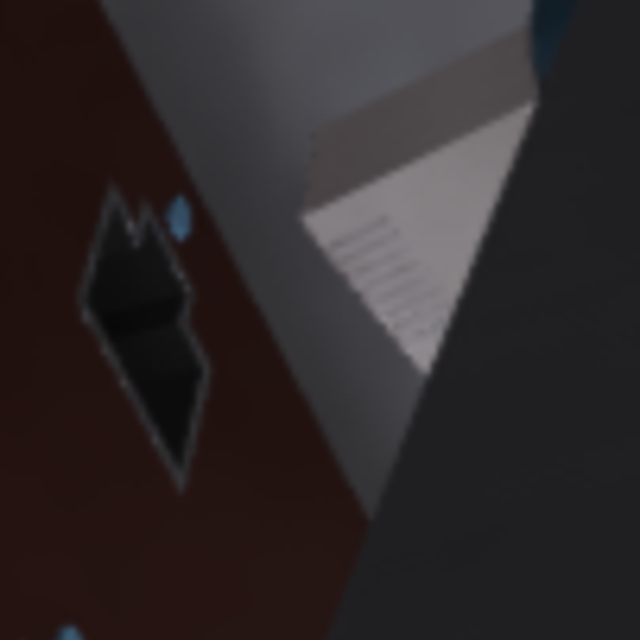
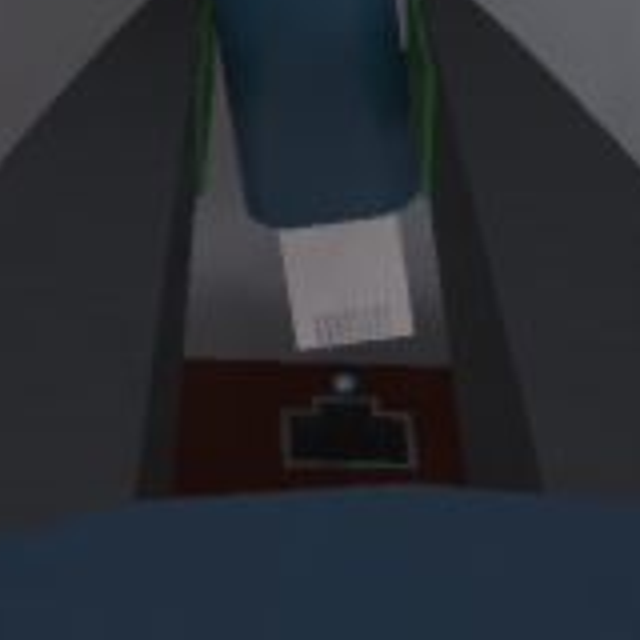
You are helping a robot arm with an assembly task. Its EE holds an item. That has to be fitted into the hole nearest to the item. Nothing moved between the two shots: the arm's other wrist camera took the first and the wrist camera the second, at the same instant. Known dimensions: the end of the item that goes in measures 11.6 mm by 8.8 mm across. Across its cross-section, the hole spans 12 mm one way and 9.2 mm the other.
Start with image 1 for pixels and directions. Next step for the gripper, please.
Swing the item's tail end 10 degrees down in the image and 6 degrees away from the camera, pivoting on its leading end. Shift the item 1.1 mm down in the image and 1.4 mm toward the camera. Then slide it straight in.
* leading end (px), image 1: (366, 253)
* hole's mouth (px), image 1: (146, 335)
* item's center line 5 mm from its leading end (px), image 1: (447, 213)
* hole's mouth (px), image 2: (348, 438)
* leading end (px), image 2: (354, 324)
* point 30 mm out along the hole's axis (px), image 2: (366, 174)
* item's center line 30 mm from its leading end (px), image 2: (312, 52)
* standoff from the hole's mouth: 12.0 mm
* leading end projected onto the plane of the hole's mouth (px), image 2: (347, 426)
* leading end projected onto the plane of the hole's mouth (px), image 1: (153, 310)
